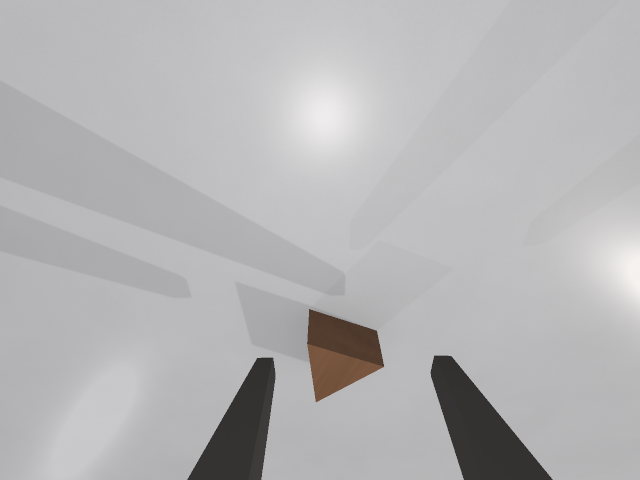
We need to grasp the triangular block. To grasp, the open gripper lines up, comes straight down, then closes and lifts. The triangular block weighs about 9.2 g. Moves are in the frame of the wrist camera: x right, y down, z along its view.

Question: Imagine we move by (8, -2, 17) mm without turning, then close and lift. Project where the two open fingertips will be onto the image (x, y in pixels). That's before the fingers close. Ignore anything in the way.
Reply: (295, 348) and (435, 346)

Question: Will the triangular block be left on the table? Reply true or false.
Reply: false

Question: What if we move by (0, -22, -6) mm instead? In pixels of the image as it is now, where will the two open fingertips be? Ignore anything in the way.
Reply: (272, 319) and (437, 317)

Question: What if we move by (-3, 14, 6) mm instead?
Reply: (270, 391) and (421, 389)

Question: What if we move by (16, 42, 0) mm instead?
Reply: (310, 462) and (468, 462)
